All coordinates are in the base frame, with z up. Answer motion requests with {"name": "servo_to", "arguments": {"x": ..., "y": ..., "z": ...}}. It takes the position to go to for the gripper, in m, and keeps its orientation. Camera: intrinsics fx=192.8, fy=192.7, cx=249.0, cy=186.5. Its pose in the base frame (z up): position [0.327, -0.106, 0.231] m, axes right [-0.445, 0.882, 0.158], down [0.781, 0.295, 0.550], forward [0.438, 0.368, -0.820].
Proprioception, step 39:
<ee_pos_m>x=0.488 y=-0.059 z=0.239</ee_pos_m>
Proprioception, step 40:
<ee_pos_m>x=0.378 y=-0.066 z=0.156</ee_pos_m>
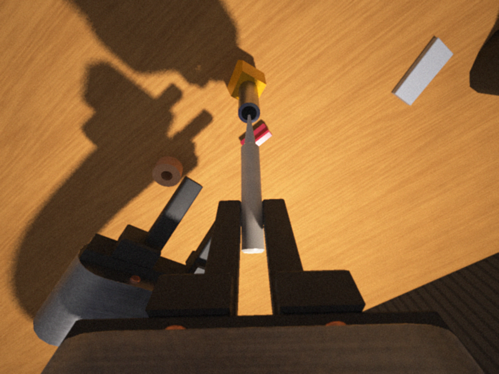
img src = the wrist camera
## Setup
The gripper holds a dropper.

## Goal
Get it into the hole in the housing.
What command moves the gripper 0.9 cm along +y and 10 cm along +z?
{"name": "servo_to", "arguments": {"x": 0.378, "y": -0.057, "z": 0.256}}
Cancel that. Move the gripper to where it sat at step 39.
{"name": "servo_to", "arguments": {"x": 0.488, "y": -0.059, "z": 0.239}}
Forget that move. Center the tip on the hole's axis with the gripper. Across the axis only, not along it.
{"name": "servo_to", "arguments": {"x": 0.379, "y": -0.066, "z": 0.156}}
